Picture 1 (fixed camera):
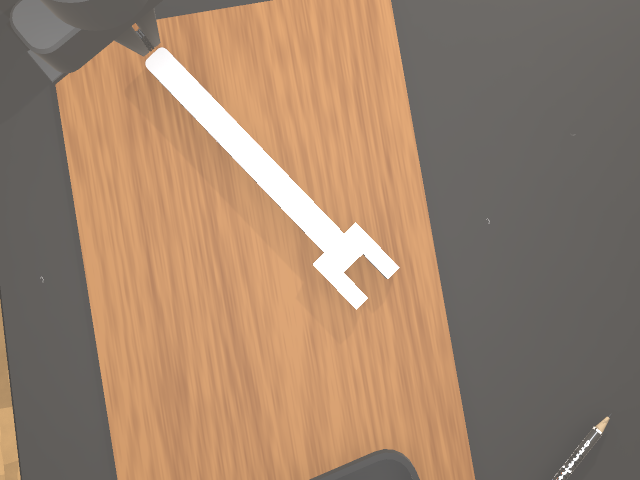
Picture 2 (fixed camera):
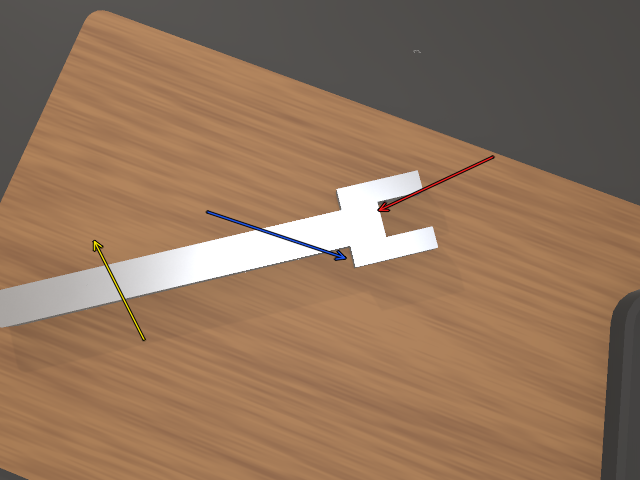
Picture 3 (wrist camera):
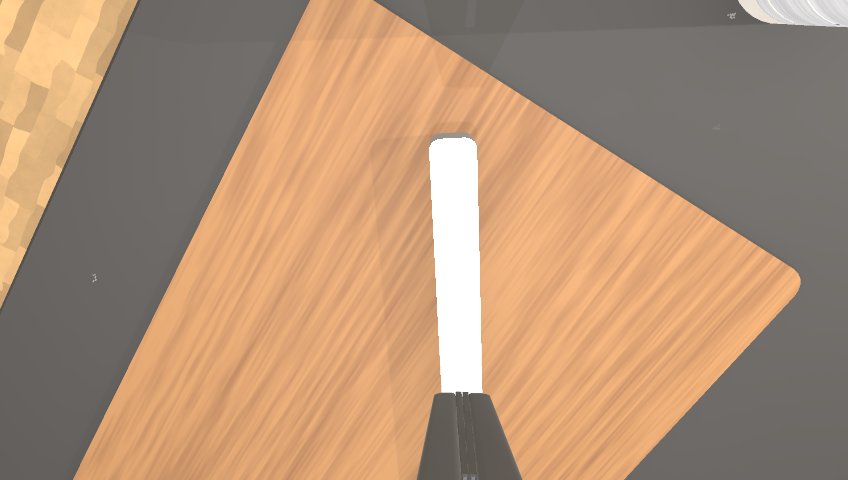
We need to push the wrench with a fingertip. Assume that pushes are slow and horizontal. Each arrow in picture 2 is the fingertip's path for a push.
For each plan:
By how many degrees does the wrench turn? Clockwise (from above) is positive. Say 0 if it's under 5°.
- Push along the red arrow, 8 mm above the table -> 0
